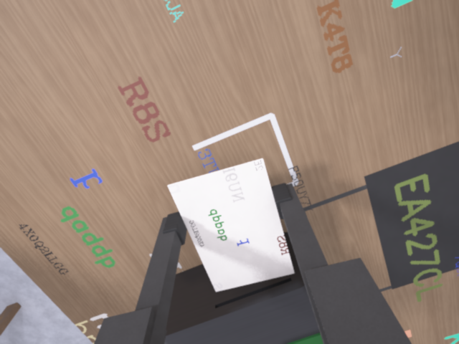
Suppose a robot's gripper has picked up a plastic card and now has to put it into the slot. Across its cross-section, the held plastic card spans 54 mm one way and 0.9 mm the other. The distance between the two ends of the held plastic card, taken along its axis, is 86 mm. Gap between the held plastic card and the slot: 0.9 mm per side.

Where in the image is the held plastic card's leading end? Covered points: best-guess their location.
(254, 282)
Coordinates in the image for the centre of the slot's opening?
(252, 293)
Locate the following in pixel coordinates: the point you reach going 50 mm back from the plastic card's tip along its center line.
(233, 224)
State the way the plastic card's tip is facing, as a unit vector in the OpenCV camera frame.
[0.29, 0.85, 0.43]
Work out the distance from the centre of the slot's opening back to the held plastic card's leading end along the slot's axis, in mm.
7.3 mm
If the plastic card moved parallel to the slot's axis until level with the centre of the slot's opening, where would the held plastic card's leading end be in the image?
(258, 289)
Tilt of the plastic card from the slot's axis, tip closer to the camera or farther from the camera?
Farther
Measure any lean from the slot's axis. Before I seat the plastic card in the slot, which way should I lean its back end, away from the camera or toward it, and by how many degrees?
Away from the camera, by 3 degrees.
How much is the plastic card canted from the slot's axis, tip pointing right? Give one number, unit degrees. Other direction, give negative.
-7
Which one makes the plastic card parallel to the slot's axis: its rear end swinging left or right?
Left
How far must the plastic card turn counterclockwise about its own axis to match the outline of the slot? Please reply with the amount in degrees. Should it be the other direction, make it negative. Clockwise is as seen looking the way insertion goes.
1
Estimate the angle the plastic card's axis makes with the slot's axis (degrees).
8°
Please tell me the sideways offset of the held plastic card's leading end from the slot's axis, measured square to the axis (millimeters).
5.0 mm
